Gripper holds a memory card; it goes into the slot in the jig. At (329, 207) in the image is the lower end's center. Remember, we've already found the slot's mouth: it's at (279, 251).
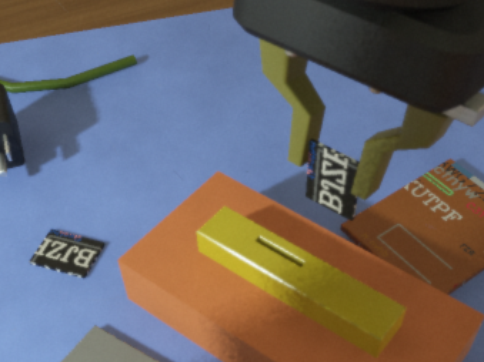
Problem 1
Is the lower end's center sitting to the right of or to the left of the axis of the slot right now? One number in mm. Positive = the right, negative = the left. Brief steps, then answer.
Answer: Lower end at (329, 207), slot at (279, 251)
Gap along the axis ≈ 17.2 mm
Pushed straight in, it lands at (326, 233)
Its miss has a component of 45.4 px to the right
Scale that way ≈ 2.23 px/mm
Offset = 45.4 / 2.23 = 20.4 mm
Final answer: 20.4
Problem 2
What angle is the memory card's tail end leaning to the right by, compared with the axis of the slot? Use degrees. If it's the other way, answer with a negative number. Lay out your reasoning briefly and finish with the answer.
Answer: Lower end at (329, 207)
30 mm back along its center line: (335, 155)
If it were straight, that would be at (335, 155)
The difference has a component of 0.0 px to the left
At about 2.53 px/mm, that's 0.0 / 2.53 = 0.0 mm
Its tail end leans asin(0.0 / 30) = 0° that way
Final answer: 0
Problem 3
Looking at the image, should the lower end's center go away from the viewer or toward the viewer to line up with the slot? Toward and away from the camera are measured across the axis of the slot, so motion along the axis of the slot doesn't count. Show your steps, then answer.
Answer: Lower end at (329, 207), slot at (279, 251)
Gap along the axis ≈ 17.2 mm
Pushed straight in, it lands at (326, 233)
Its miss has a component of 20.5 px away from the viewer
Scale that way ≈ 1.7 px/mm
Offset = 20.5 / 1.7 = 12.1 mm
Final answer: toward
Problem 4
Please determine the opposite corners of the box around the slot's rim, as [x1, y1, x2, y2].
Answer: [255, 236, 305, 266]
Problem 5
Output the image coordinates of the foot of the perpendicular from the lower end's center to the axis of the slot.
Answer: (280, 225)
